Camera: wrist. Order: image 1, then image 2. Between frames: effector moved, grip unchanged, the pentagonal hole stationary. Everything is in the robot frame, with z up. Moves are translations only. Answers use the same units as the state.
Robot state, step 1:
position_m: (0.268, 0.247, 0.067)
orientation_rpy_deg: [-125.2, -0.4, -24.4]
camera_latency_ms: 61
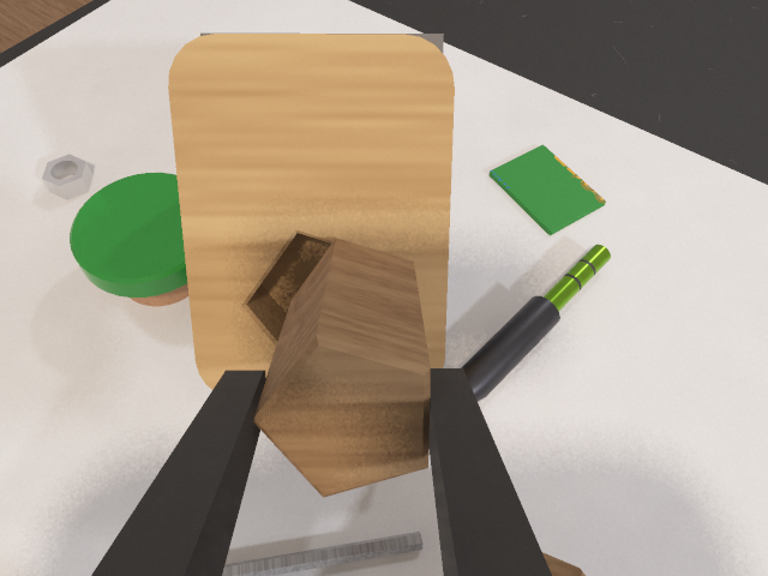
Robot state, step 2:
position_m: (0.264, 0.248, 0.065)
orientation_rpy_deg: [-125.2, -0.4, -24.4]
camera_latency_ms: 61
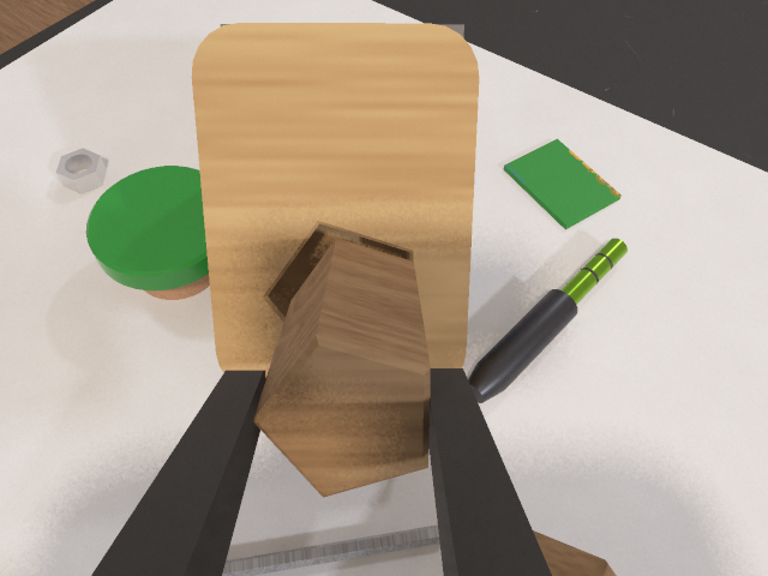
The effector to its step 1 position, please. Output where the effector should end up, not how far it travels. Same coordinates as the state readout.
(0.268, 0.247, 0.067)

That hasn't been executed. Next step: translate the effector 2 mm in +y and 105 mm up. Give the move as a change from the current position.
(0.000, 0.002, 0.105)
